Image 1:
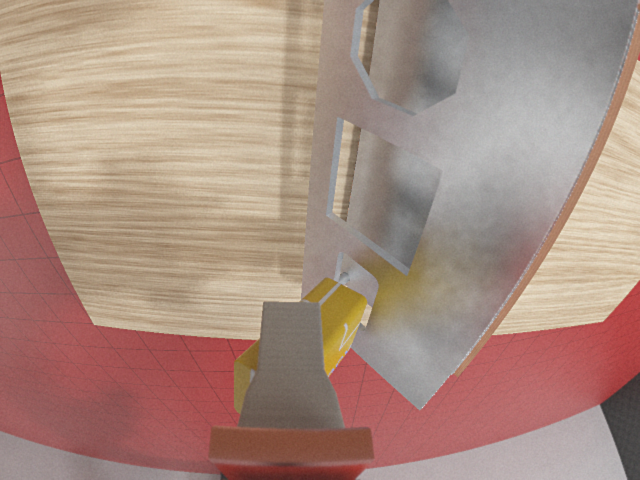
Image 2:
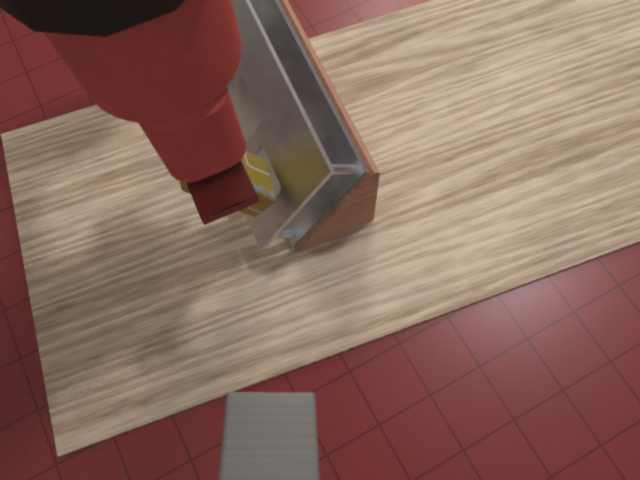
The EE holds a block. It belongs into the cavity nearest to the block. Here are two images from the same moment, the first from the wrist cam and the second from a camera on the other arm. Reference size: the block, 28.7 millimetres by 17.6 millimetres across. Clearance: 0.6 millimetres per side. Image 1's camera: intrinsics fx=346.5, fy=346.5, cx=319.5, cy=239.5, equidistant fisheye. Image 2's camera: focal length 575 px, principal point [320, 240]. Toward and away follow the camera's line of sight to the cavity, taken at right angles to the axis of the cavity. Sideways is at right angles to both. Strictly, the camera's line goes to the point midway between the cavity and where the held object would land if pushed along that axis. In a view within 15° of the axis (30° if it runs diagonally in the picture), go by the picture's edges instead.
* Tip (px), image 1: [337, 315]
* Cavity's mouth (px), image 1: [352, 293]
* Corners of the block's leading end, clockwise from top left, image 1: [324, 274], [369, 297], [348, 352], [310, 330]
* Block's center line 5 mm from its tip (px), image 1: [330, 323]
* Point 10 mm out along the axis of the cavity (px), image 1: [331, 307]
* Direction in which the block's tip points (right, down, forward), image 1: [0.50, -0.39, 0.77]
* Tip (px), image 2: [259, 188]
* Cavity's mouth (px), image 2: [263, 176]
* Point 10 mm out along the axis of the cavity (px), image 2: [247, 176]
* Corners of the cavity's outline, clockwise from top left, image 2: [261, 143], [282, 189], [265, 209], [245, 164]
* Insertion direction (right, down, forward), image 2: [0.75, -0.07, 0.66]
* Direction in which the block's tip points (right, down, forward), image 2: [0.63, 0.23, 0.74]
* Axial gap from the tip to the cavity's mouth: 0.0061 m
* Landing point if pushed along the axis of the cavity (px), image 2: [268, 188]
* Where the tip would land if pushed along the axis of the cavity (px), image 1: [349, 307]
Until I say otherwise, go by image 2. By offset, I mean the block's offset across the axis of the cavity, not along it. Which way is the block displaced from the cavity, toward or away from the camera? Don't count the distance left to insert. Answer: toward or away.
toward
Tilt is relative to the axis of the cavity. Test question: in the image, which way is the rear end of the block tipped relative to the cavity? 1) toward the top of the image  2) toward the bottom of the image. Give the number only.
1
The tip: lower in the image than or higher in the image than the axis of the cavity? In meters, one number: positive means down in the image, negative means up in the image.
0.0062
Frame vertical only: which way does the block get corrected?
Toward the top
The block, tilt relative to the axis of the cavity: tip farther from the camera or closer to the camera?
Farther
